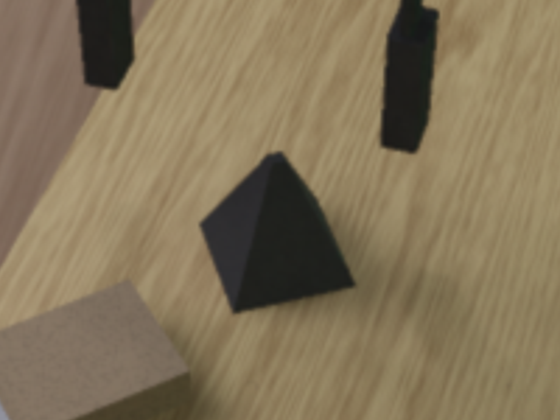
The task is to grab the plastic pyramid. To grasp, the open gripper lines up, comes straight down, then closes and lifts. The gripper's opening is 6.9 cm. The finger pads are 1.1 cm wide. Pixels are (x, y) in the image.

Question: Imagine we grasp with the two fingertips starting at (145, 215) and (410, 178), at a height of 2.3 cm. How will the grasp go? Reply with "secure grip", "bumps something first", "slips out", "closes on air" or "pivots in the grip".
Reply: secure grip
